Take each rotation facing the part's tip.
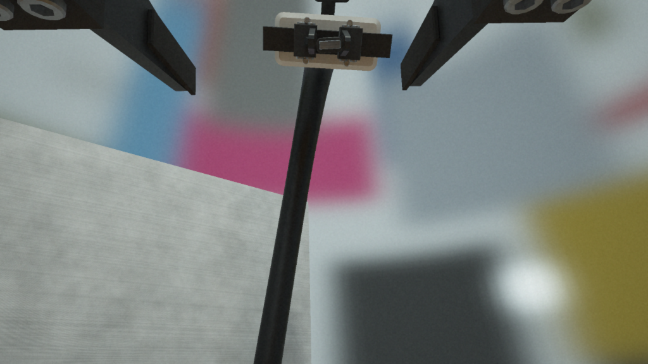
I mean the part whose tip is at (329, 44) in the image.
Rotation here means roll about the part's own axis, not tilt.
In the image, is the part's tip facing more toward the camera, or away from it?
toward

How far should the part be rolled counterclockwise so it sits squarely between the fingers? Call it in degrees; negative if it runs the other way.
-6
